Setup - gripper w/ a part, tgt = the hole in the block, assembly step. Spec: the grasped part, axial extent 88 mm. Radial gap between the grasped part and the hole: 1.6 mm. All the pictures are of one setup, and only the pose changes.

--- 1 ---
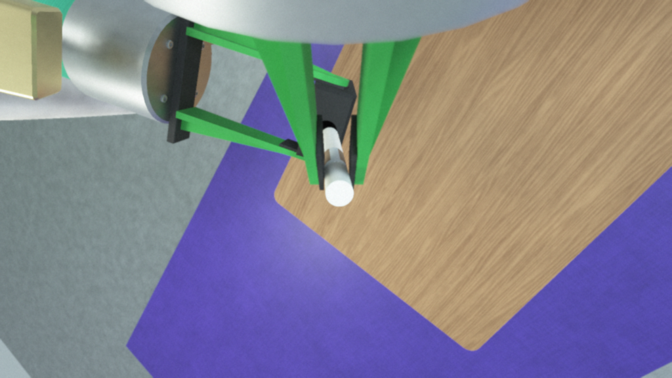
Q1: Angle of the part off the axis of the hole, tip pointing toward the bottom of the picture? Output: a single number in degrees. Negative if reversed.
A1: 2
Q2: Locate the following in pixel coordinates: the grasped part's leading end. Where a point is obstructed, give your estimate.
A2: [329, 135]
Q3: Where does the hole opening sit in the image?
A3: [326, 131]
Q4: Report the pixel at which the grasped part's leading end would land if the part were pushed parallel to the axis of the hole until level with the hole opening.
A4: [329, 130]
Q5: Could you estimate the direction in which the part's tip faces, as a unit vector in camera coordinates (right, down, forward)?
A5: [-0.06, -0.37, 0.93]

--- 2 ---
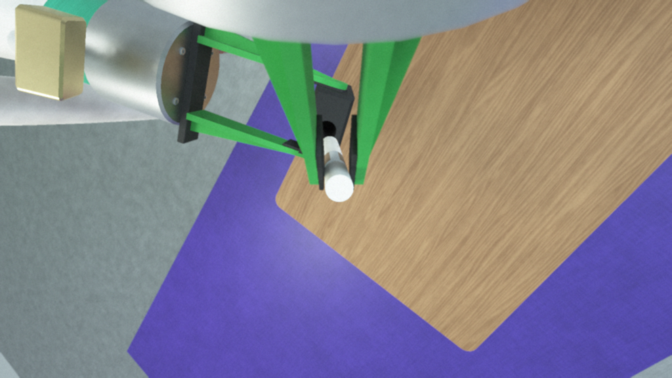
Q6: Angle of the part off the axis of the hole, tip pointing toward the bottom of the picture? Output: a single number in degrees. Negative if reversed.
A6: 5
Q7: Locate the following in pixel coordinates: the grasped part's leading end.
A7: [329, 144]
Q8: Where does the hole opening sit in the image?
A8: [326, 130]
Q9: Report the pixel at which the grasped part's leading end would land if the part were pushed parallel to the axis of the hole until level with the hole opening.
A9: [330, 133]
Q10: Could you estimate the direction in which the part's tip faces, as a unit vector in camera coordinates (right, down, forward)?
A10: [-0.06, -0.29, 0.95]

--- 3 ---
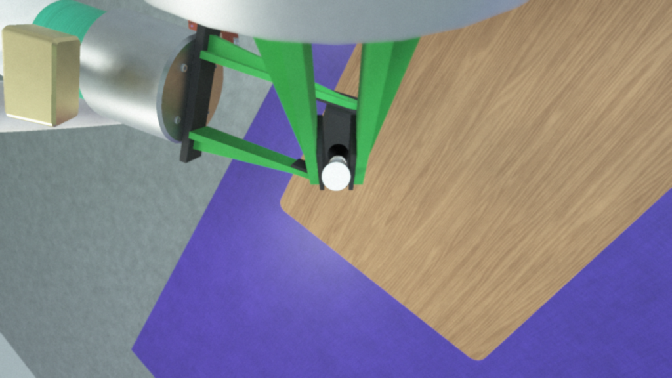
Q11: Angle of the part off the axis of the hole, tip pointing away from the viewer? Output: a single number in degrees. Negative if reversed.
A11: 17
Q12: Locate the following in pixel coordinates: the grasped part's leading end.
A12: [337, 164]
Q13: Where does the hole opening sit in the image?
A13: [338, 153]
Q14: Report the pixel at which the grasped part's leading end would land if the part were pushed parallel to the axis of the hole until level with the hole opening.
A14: [338, 158]
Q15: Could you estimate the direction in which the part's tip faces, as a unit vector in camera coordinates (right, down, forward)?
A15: [0.01, -0.12, 0.99]

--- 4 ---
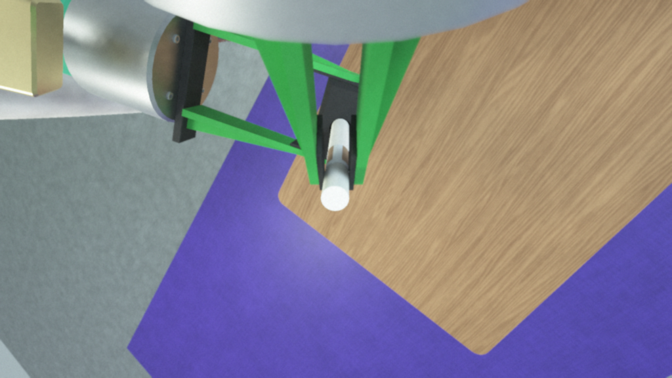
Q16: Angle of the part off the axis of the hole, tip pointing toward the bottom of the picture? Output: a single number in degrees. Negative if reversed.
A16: -3
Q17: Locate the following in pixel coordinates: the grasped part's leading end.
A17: [340, 126]
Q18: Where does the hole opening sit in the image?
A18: [340, 129]
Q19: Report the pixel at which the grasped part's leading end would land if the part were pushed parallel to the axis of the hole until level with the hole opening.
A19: [340, 126]
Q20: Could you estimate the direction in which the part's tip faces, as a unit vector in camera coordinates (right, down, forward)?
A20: [0.03, -0.44, 0.90]

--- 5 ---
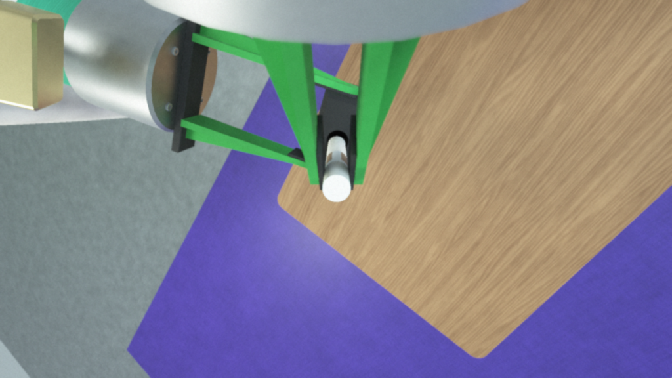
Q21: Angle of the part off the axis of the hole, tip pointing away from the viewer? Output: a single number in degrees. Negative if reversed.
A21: 6
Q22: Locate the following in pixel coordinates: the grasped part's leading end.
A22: [336, 144]
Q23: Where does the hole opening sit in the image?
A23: [337, 141]
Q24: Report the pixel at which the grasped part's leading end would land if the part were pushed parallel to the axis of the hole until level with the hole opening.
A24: [336, 144]
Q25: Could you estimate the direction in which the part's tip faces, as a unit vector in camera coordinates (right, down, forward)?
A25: [0.00, -0.29, 0.96]

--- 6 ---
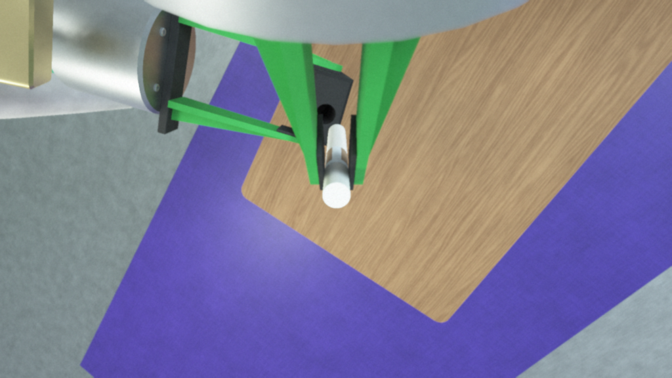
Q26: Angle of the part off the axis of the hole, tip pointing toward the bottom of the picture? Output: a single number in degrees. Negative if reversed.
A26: 0
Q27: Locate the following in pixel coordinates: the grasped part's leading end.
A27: [336, 132]
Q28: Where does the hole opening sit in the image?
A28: [325, 114]
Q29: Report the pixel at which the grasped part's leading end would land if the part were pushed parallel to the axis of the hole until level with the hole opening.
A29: [330, 121]
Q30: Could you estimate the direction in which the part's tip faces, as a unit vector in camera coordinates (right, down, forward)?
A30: [0.00, -0.40, 0.92]

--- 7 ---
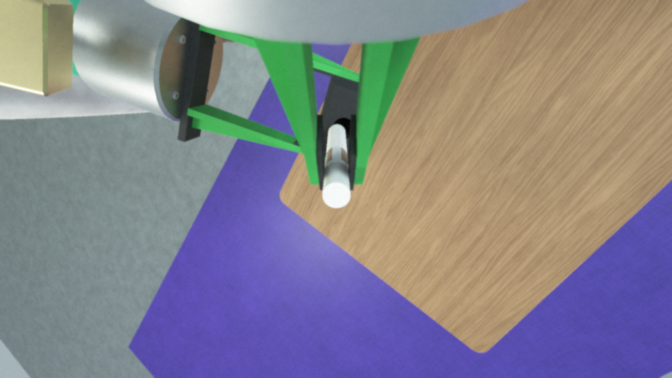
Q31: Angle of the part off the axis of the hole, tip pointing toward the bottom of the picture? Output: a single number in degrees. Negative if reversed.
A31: 0
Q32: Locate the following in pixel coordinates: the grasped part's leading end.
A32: [336, 132]
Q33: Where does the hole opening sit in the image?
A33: [343, 128]
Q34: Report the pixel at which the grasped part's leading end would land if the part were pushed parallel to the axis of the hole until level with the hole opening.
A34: [336, 130]
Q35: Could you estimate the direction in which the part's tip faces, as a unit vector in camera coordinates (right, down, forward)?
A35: [0.00, -0.40, 0.92]

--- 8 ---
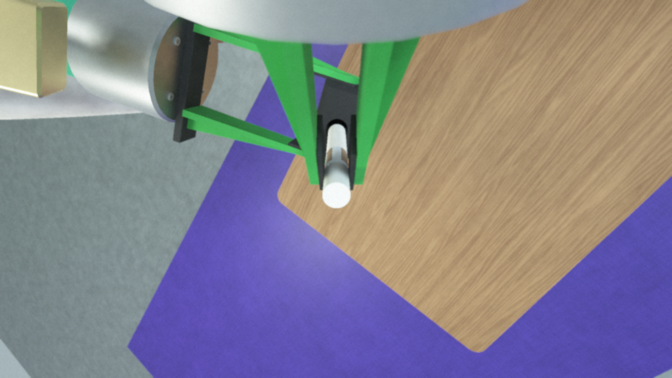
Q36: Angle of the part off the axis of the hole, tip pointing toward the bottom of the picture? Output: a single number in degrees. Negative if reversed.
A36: 0
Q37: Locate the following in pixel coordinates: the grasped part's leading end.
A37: [336, 132]
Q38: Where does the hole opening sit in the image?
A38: [336, 129]
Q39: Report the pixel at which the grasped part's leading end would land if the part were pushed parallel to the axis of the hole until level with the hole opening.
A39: [336, 129]
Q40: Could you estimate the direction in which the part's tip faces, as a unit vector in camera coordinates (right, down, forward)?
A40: [0.00, -0.40, 0.92]
